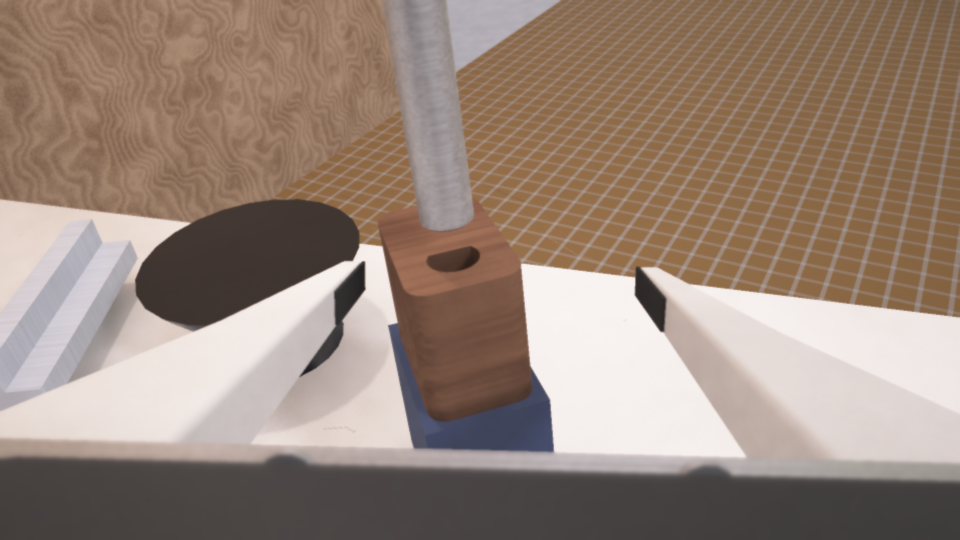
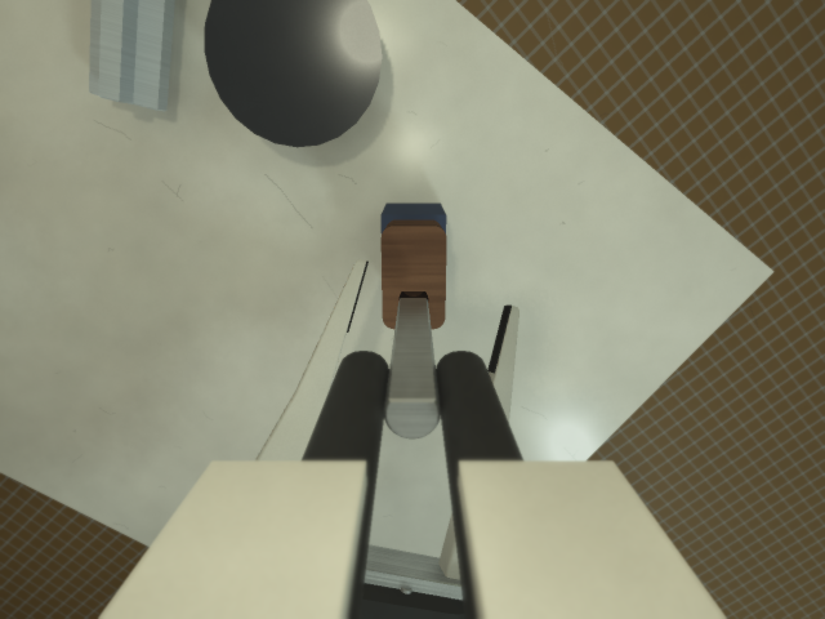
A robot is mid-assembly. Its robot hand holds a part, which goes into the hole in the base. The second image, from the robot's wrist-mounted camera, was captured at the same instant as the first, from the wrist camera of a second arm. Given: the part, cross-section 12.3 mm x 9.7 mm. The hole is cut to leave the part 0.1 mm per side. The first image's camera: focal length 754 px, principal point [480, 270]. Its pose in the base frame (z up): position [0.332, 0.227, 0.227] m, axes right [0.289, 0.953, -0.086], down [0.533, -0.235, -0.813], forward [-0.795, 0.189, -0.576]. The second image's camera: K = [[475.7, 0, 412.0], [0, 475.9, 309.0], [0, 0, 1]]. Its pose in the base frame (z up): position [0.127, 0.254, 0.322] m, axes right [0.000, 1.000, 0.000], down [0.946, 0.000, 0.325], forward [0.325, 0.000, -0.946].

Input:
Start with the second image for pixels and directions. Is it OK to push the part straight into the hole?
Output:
Yes. It's lined up and straight, so push it straight in.
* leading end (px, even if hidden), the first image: [447, 219]
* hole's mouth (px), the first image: [453, 257]
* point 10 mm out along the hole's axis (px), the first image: [447, 219]
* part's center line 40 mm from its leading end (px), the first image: [420, 41]
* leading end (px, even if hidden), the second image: [413, 305]
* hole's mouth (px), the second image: [413, 299]
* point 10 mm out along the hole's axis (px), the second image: [413, 305]
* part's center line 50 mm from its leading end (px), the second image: [412, 346]
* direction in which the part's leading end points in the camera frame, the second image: [0.00, -0.26, 0.97]
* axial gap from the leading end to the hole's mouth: 1.00 cm
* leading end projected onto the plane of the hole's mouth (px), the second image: [413, 299]
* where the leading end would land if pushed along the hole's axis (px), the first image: [452, 258]
